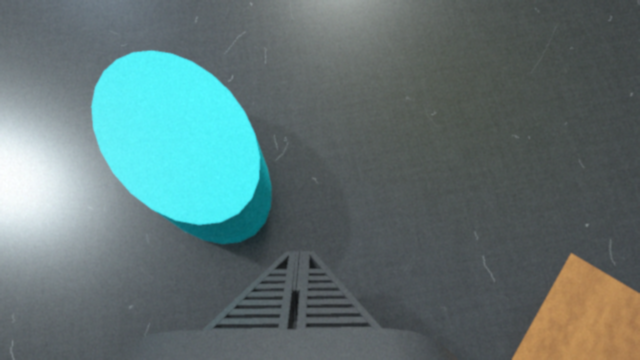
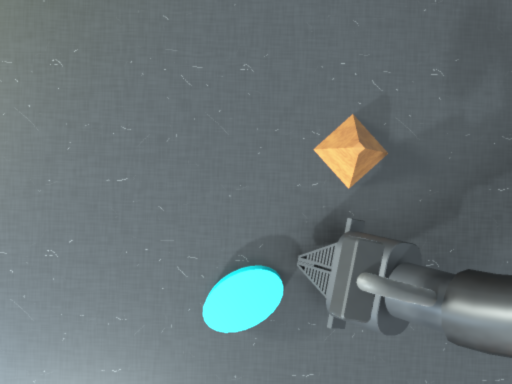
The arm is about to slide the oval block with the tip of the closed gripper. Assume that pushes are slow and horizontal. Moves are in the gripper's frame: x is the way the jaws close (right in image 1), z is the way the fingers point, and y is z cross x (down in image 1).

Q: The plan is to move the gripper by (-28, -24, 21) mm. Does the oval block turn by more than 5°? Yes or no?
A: No

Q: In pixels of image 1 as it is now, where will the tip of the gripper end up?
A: (231, 186)

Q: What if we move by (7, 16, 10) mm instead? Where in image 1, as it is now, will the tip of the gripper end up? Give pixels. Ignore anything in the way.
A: (319, 286)

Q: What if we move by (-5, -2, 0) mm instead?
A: (287, 262)

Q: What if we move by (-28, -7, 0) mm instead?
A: (225, 250)

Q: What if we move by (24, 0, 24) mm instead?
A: (358, 234)

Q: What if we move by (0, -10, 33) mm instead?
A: (303, 205)

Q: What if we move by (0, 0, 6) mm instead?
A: (301, 258)
